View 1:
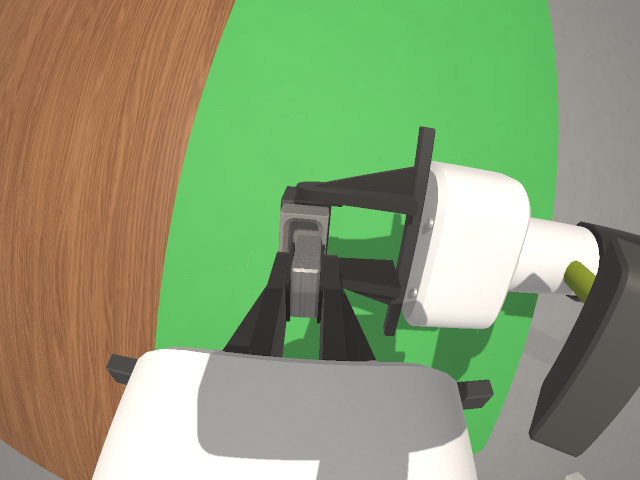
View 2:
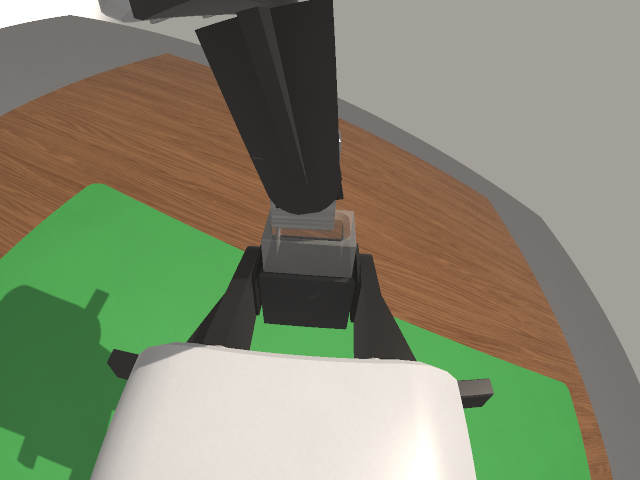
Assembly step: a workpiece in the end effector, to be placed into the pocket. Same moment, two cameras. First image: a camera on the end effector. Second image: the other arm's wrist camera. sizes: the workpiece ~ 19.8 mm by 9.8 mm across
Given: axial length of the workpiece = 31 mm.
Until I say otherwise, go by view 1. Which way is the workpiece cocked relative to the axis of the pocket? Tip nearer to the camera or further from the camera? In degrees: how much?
0°
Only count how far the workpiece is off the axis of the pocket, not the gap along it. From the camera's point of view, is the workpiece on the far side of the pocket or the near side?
The far side
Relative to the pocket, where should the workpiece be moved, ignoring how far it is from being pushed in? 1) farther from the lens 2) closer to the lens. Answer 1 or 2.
2
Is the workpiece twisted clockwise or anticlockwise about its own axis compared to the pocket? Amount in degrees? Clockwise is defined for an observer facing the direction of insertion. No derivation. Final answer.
2° anticlockwise
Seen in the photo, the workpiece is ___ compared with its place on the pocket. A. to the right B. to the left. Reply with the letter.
A
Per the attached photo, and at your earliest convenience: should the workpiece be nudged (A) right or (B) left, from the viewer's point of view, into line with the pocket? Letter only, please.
B
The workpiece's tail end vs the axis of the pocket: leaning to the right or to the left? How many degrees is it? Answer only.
0°
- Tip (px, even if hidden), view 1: (308, 256)
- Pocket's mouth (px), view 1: (302, 248)
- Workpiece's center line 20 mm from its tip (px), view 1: (306, 279)
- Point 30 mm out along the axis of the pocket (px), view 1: (296, 282)
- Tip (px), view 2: (303, 221)
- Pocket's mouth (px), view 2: (310, 223)
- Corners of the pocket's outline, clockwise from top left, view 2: (279, 211), (343, 215), (344, 237), (274, 233)
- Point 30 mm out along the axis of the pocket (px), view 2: (314, 140)
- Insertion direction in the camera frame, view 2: [-0.04, 0.77, 0.64]
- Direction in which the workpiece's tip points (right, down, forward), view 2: [-0.04, 0.77, 0.64]
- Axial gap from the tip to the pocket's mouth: 3 mm
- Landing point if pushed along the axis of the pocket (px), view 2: (302, 228)
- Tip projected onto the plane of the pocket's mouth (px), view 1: (308, 253)
